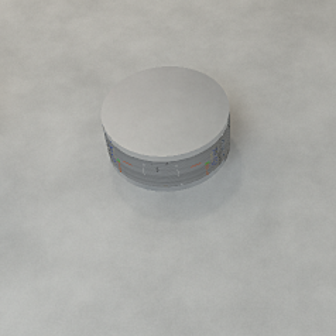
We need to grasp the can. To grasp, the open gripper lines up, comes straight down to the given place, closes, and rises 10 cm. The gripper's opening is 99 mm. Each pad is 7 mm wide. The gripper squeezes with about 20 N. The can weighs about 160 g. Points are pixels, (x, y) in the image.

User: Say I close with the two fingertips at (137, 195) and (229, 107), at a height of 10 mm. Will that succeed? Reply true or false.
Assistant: true
